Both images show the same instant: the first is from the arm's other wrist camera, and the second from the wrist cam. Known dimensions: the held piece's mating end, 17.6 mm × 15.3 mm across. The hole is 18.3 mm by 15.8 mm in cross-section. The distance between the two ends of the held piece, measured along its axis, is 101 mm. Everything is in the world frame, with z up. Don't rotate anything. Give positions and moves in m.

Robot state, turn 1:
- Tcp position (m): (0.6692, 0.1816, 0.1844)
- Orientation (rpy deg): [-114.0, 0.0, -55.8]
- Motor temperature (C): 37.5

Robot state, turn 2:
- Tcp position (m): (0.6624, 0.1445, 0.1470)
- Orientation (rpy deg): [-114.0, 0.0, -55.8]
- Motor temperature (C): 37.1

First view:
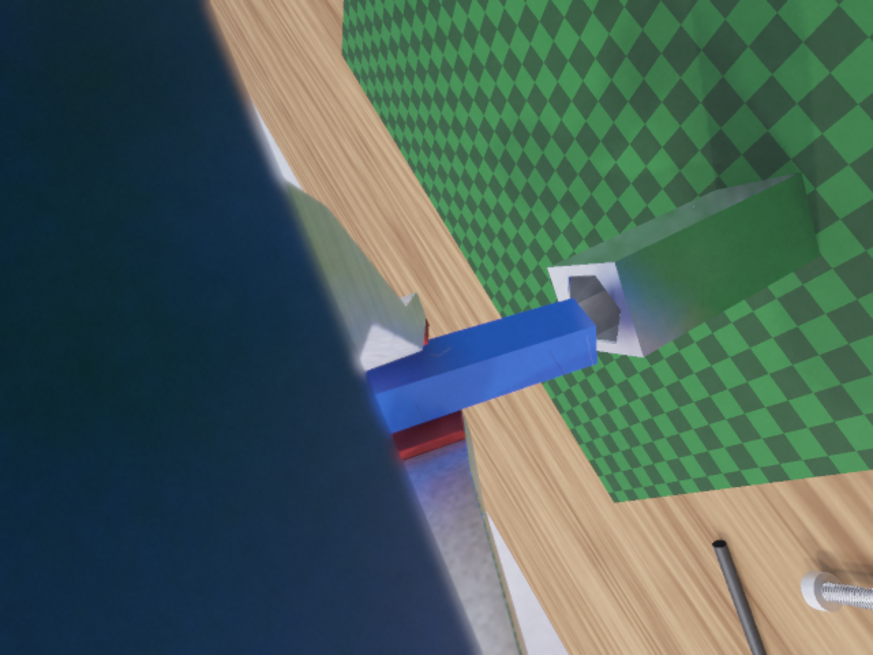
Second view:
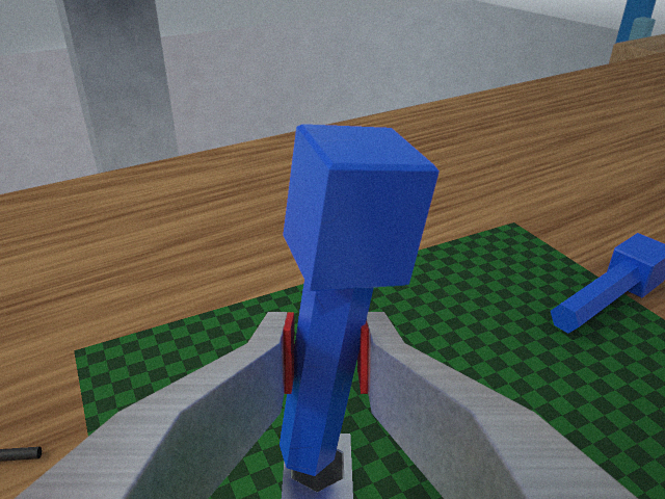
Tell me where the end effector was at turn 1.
(0.6692, 0.1816, 0.1844)
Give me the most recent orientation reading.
[-114.0, 0.0, -55.8]
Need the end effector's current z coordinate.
0.1470
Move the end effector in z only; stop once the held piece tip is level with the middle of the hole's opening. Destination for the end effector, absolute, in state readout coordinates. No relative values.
(0.6624, 0.1445, 0.1405)
